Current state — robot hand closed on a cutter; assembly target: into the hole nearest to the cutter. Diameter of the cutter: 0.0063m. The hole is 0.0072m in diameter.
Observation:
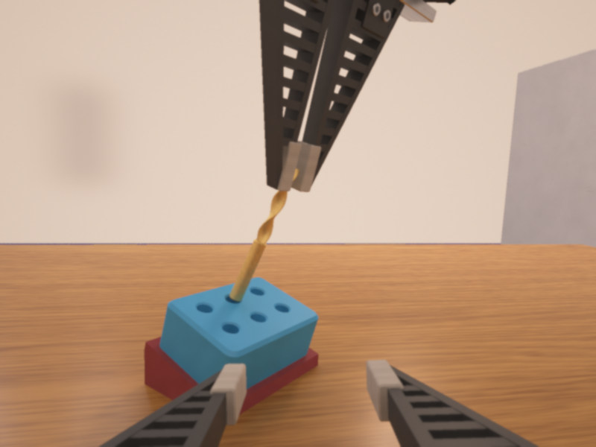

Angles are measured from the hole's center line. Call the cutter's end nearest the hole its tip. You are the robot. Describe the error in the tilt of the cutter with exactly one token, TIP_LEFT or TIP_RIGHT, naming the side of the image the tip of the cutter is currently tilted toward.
TIP_LEFT
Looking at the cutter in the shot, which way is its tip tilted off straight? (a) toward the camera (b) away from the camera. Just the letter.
a
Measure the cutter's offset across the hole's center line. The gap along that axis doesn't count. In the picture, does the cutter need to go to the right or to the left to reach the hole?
It needs to go to the left.
